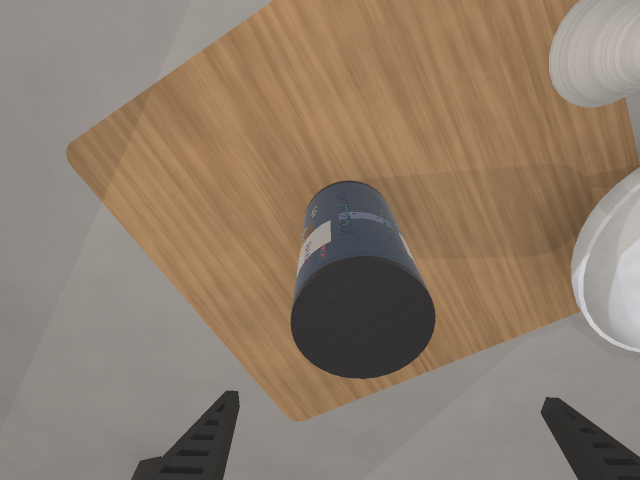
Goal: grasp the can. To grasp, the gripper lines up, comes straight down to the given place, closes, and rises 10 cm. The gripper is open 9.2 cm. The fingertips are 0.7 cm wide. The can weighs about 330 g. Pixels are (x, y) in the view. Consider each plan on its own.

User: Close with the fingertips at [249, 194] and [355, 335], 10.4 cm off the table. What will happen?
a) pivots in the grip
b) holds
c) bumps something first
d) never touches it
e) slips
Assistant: c

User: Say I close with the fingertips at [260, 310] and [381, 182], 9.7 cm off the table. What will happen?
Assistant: It slips out as the fingers close.

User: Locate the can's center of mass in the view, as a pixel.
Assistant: [353, 261]

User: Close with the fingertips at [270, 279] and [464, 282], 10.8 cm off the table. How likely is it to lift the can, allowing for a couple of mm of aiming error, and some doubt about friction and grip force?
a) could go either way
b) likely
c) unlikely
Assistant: a

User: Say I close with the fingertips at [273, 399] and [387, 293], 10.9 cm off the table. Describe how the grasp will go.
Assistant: A finger hits the can on the way in.

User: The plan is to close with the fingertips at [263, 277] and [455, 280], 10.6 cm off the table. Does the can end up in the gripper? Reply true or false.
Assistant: true

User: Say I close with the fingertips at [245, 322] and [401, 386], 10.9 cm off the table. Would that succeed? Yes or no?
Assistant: No

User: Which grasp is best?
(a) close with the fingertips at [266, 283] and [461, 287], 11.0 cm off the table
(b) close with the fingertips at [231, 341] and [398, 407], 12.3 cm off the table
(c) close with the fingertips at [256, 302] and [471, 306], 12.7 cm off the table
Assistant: (a)
